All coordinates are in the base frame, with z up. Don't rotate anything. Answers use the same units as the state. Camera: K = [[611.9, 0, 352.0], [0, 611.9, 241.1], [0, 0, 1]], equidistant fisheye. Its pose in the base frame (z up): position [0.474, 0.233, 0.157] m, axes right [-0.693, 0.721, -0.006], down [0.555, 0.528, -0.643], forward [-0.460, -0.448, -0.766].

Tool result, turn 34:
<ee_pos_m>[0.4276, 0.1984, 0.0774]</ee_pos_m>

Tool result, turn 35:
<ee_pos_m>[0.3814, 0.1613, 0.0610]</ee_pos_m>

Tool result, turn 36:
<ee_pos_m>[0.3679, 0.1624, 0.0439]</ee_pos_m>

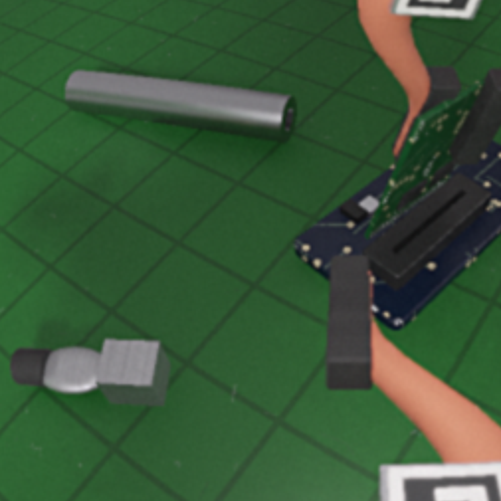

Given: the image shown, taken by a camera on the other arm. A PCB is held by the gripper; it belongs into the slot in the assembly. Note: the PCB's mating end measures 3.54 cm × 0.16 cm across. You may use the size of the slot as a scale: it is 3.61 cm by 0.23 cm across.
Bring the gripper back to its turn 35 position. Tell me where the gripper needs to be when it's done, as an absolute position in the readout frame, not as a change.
[0.3814, 0.1613, 0.0610]
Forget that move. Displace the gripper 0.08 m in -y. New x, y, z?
[0.3679, 0.0824, 0.0439]
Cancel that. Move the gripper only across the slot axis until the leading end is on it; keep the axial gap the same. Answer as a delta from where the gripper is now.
[-0.0046, 0.0067, 0.0000]
